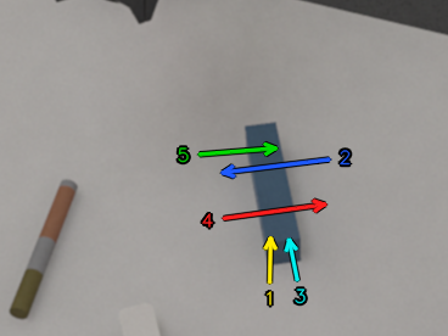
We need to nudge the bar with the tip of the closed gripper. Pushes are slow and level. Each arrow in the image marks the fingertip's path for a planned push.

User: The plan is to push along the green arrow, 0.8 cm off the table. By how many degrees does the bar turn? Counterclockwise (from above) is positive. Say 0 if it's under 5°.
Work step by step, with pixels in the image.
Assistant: The push goes from [200, 154] to [275, 148].
In the image, it goes mostly right.
The center of mass is at [271, 191]. Projected to the push's height, it's at [272, 196].
The push's line passes above the center of mass.
Pushing right, above the center of mass, turns it clockwise.
Answer: -28
